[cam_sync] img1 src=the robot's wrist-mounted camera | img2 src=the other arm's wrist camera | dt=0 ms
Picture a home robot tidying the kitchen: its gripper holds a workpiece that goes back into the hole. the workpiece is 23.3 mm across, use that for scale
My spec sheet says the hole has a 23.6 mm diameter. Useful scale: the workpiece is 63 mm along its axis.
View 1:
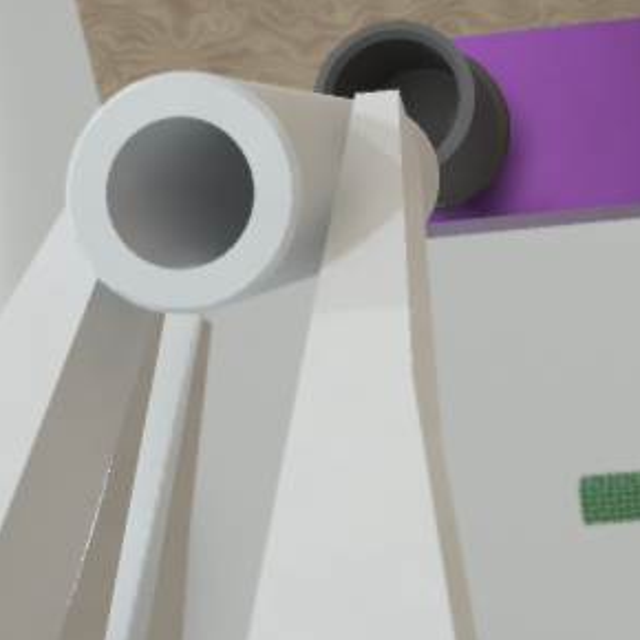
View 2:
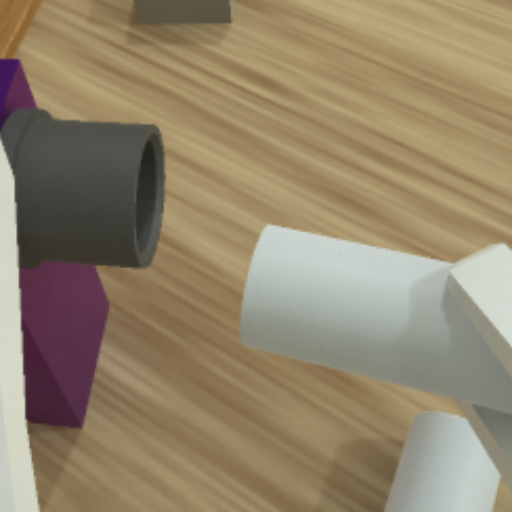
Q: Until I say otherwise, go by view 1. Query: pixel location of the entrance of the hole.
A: (393, 100)
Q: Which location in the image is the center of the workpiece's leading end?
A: (364, 178)
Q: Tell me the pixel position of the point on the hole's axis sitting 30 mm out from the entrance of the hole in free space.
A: (341, 57)
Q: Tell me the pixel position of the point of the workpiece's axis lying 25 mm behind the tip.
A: (310, 182)
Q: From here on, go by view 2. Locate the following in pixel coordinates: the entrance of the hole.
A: (150, 196)
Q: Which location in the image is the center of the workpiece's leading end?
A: (257, 284)
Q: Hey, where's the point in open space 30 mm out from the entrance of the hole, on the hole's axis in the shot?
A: (297, 206)
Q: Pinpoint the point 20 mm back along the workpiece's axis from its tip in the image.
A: (362, 309)
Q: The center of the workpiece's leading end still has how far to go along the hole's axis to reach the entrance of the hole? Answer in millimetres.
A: 23.8 mm
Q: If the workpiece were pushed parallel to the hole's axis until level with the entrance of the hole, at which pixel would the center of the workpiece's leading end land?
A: (135, 274)
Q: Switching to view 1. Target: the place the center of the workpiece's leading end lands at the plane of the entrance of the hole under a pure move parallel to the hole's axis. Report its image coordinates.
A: (402, 198)
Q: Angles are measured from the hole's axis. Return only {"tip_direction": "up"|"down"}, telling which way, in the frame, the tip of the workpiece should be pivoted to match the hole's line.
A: {"tip_direction": "down"}
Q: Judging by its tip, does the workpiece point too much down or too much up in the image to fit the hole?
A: up
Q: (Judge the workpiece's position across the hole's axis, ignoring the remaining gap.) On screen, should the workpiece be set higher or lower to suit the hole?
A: higher
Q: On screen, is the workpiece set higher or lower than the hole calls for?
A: lower
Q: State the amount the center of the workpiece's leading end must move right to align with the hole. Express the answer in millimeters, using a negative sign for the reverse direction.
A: -2.4
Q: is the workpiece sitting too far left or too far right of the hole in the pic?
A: too far right
